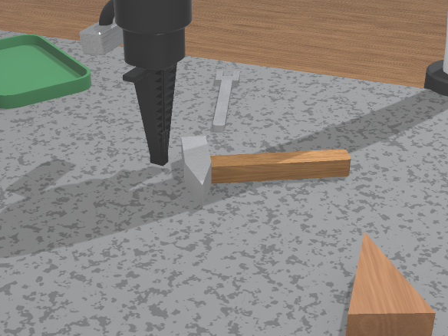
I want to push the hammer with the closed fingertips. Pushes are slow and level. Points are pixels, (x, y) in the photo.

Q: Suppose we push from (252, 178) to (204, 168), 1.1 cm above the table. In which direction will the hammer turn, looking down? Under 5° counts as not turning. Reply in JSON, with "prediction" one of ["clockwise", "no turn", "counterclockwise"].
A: {"prediction": "counterclockwise"}
